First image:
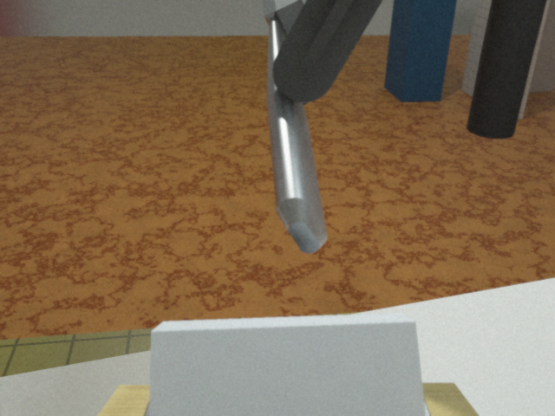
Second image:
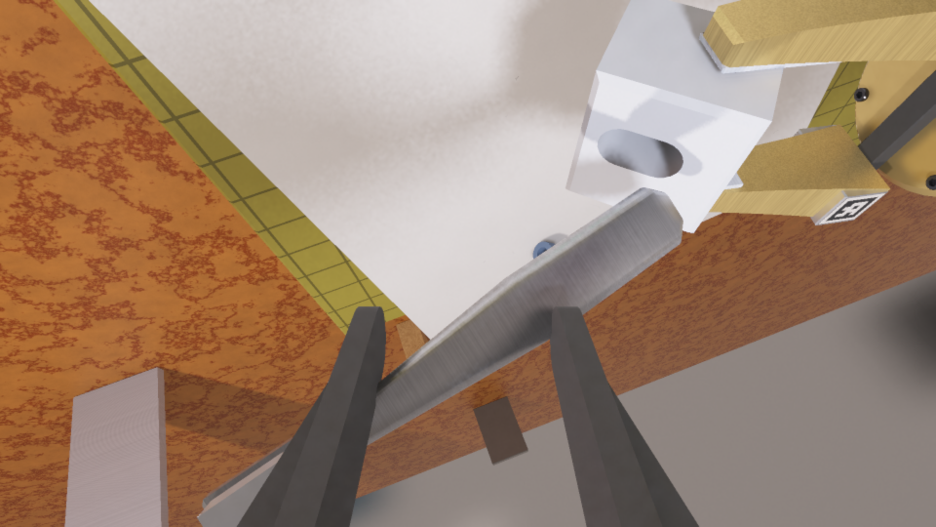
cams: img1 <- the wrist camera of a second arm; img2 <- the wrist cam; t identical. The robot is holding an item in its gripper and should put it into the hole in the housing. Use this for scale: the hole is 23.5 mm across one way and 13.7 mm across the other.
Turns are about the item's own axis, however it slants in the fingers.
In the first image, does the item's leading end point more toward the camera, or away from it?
Toward
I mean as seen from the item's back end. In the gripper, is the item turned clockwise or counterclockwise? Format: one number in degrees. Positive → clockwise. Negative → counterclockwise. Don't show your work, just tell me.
24
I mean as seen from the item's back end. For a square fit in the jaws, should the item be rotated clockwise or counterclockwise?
Counterclockwise
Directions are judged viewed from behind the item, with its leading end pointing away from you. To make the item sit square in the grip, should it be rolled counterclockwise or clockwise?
Counterclockwise
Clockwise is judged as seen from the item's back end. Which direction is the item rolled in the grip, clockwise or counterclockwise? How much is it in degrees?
24° clockwise
